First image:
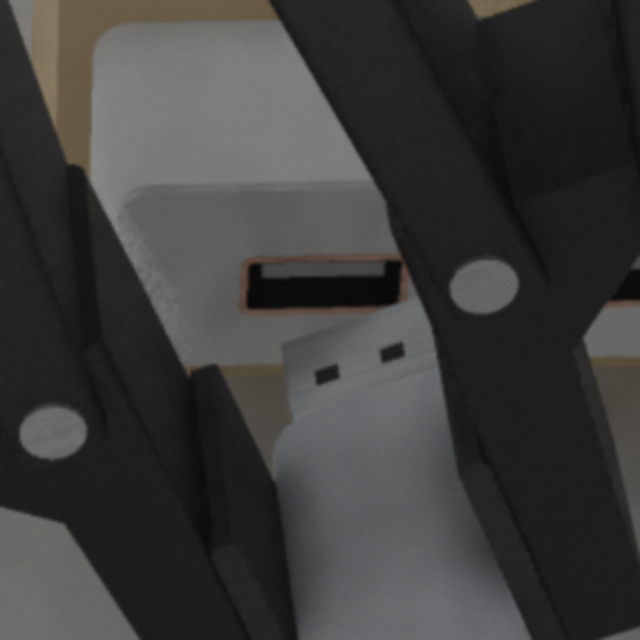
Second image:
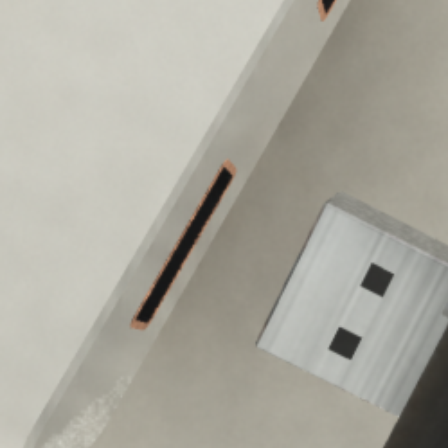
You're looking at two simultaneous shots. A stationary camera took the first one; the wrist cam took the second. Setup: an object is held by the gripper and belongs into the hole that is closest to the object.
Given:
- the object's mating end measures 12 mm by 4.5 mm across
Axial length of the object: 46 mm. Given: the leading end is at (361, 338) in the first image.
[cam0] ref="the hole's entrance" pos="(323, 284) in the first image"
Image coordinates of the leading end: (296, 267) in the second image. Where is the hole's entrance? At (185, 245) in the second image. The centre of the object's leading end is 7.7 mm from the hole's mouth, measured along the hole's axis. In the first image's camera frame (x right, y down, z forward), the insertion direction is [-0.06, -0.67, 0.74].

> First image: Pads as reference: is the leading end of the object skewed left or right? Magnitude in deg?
0°
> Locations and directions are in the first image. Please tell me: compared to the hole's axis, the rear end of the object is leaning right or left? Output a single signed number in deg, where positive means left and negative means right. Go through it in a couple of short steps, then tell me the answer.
Leading end at (361, 338)
30 mm back along its center line: (404, 597)
If it were straight, that would be at (404, 597)
The difference has a component of 0.0 px left
At about 13.76 px/mm, that's 0.0 / 13.76 = 0.0 mm
Its rear end leans asin(0.0 / 30) = 0° that way
Answer: 0
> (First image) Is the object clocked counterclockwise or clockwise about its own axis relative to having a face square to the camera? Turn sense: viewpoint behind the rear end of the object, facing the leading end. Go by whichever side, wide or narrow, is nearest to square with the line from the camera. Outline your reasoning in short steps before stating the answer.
Across its leading end, its midline runs from (288, 362) to (434, 313)
Square to the camera, that would run from (285, 351) to (437, 324)
So it's rolled about 12° counterclockwise
Answer: counterclockwise
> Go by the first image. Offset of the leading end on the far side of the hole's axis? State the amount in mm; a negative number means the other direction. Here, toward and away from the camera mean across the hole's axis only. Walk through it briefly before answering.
The first image: leading end at (361, 338), hole at (323, 284)
The second image: leading end at (296, 267), hole at (185, 245)
Let g be the gap along the axis, d the offset away from the first image's camera, and s the offset to the right in the first image
s ≈ 2.2 mm
In the first image it looks 4.5 mm out along the axis: 0.63 g + 0.78 d = 4.5
In the second image it looks 7.4 mm out along the axis: 0.98 g + 0.2 d - 0.03 s = 7.4
Solving: g = 7.7 mm, d = -0.5 mm
Answer: -0.5
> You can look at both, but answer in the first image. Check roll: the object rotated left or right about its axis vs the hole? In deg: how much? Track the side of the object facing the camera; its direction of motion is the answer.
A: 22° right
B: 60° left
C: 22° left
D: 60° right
C
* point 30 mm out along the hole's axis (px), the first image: (364, 535)
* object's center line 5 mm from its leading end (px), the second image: (359, 298)
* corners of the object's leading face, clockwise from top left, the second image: (324, 201), (339, 188), (271, 328), (252, 347)
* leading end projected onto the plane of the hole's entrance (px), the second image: (198, 217)
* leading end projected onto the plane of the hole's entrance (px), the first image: (351, 276)
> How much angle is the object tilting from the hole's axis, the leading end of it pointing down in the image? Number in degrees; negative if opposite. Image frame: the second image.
0
